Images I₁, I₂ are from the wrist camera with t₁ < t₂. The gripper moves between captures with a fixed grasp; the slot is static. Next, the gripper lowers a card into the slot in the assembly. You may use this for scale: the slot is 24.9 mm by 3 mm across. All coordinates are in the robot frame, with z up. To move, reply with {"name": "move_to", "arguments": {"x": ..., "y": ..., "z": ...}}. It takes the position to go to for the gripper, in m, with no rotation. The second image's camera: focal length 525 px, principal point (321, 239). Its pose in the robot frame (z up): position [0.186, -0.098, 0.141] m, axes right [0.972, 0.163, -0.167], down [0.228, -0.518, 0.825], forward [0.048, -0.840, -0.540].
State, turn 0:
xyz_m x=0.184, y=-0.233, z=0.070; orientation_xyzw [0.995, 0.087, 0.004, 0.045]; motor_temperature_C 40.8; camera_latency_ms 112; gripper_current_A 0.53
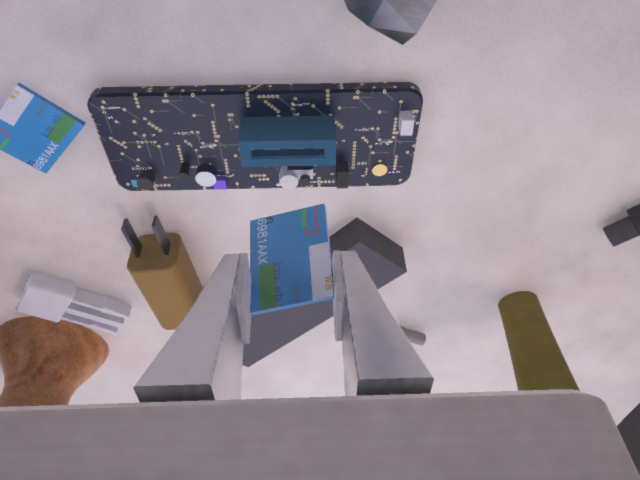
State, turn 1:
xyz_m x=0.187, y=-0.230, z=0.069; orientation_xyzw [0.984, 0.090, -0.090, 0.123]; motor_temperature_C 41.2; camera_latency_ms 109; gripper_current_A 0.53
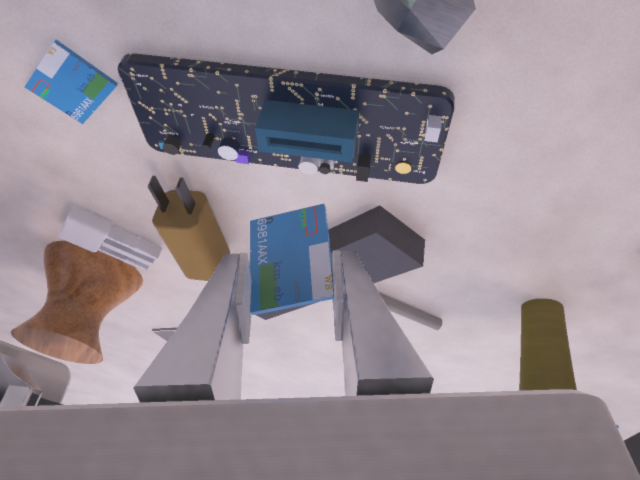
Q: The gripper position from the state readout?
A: x=0.187, y=-0.230, z=0.069
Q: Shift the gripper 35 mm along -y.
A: {"name": "move_to", "arguments": {"x": 0.187, "y": -0.265, "z": 0.069}}
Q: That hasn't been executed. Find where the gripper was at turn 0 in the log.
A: x=0.184, y=-0.233, z=0.070
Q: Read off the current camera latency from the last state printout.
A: 109 ms
